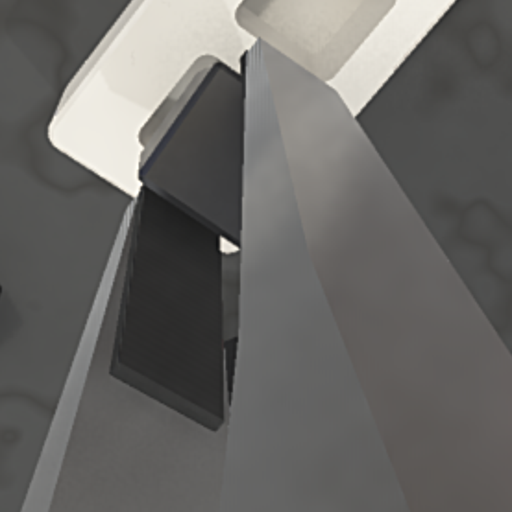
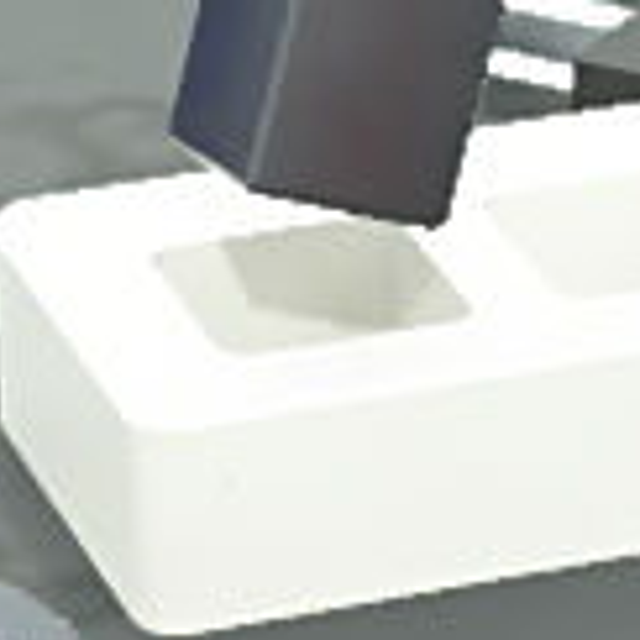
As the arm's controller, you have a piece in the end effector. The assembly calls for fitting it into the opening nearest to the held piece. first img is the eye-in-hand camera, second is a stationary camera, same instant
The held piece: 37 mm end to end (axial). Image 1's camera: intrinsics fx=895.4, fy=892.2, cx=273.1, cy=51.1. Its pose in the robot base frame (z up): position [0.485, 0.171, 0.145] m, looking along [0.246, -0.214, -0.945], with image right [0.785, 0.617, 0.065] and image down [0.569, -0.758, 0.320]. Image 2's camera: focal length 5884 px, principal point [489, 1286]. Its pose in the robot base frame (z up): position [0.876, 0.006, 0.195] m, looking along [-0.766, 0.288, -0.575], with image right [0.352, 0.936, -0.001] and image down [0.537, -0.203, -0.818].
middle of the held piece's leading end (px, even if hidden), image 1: [212, 142]
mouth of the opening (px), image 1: [216, 128]
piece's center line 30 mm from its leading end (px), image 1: [230, 155]
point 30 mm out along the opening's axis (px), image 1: [217, 224]
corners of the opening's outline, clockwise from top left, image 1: [204, 48], [300, 116], [227, 203], [131, 139]
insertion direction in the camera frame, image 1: [-0.06, -0.32, 0.95]
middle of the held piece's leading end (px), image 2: [304, 188]
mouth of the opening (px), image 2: [309, 283]
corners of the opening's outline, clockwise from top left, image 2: [140, 249], [390, 209], [483, 317], [224, 361]
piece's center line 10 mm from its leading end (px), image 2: [340, 47]
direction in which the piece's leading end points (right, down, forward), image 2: [-0.26, 0.92, 0.31]
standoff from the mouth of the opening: 6.8 mm
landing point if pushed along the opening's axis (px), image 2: [306, 278]
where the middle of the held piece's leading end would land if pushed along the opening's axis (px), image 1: [212, 124]
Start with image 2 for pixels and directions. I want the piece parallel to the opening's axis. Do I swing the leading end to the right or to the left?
right
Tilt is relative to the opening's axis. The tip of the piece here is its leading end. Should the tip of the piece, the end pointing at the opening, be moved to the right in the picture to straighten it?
Yes
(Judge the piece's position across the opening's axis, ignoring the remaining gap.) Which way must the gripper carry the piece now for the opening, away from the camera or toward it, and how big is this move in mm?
Toward the camera, 0.9 mm.
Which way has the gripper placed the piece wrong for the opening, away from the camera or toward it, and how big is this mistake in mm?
Away from the camera, 0.9 mm.
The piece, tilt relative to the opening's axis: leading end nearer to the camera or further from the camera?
nearer
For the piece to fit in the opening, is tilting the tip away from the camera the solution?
Yes
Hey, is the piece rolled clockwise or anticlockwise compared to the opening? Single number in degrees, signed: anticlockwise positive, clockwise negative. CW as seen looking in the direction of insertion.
1
